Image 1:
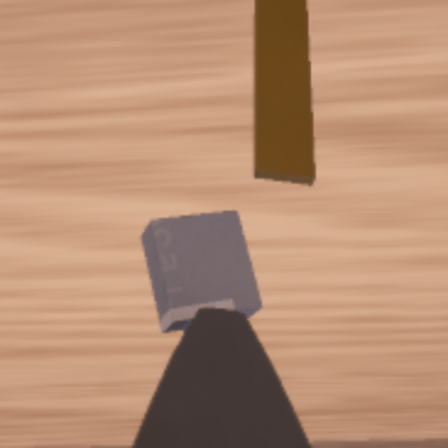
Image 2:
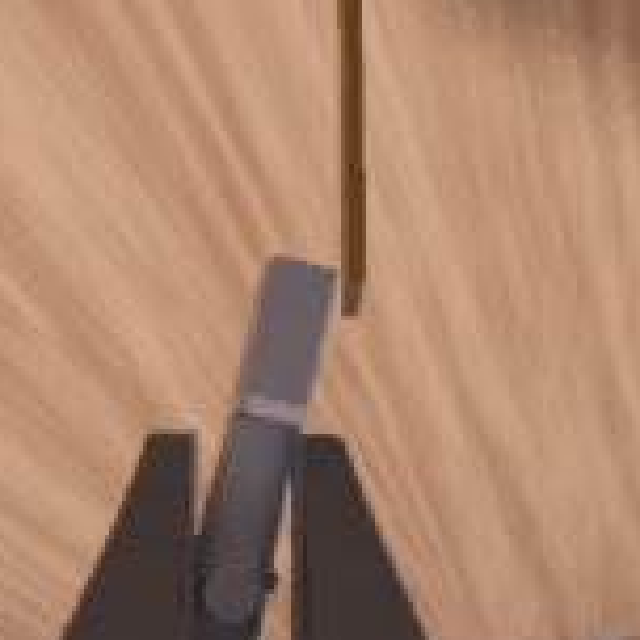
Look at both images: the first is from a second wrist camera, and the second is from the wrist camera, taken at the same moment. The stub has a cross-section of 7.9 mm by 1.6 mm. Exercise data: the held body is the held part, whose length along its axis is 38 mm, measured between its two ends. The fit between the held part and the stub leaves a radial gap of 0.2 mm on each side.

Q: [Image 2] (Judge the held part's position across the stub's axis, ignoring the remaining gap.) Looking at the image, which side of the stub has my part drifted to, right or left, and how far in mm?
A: Left, 5.1 mm

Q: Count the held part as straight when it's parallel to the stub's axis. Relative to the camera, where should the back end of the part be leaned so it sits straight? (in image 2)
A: Toward the camera

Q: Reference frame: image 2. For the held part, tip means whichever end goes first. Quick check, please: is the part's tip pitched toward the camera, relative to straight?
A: Yes

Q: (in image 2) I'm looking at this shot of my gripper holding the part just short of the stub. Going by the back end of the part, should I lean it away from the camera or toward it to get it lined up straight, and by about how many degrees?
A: Toward the camera, 17°

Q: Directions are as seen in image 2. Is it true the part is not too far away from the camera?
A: Yes

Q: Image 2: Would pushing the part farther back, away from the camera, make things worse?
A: No

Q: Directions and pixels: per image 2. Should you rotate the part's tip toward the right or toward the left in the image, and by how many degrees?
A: Toward the left, 13°

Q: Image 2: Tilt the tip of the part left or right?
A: Left
